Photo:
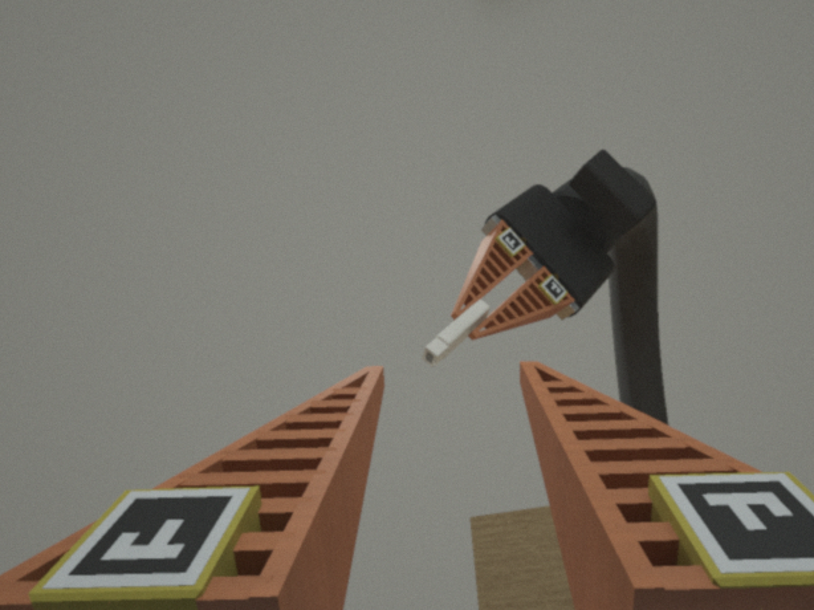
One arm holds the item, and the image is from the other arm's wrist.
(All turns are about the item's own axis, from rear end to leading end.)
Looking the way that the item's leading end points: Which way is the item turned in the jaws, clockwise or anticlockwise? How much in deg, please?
clockwise, 17.6 deg
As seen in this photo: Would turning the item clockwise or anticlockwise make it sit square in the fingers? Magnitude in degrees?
clockwise, 17.6 deg
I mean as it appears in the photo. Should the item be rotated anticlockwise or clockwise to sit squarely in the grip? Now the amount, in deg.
clockwise, 17.6 deg
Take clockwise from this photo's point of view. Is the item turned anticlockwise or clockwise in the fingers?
anticlockwise
